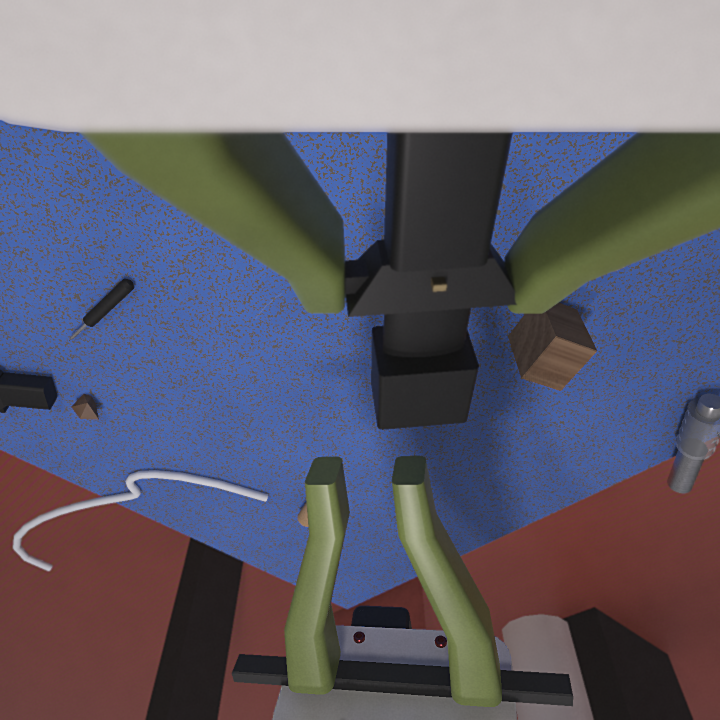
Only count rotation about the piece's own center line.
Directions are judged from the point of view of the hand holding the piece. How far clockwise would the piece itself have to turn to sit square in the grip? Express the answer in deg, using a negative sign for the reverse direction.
5.4
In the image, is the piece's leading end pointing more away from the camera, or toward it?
Away
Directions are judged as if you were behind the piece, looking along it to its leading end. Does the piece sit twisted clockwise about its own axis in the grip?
No
